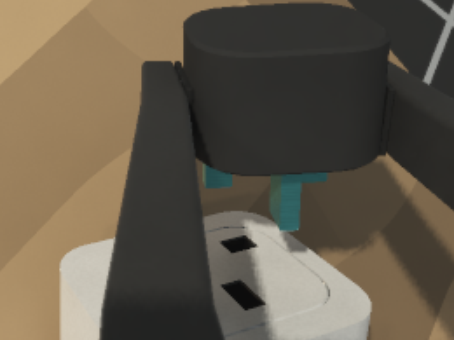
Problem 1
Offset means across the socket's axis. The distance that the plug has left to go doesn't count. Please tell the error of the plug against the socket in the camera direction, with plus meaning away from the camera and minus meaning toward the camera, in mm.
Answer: +5 mm
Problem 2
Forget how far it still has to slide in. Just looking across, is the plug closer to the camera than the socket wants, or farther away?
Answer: farther away
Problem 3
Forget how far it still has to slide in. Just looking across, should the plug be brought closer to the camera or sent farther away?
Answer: closer
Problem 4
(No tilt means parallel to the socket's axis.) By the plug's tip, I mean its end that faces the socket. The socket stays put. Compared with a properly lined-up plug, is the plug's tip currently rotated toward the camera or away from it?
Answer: The tip is rotated 2° away from the camera.
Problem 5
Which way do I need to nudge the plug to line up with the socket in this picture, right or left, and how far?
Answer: Left, 10 mm
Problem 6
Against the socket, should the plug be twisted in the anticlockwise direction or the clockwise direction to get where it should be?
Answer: anticlockwise
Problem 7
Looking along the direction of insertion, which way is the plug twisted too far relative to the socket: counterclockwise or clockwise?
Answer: clockwise
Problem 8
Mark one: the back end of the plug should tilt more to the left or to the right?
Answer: right
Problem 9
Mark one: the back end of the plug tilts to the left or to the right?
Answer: left
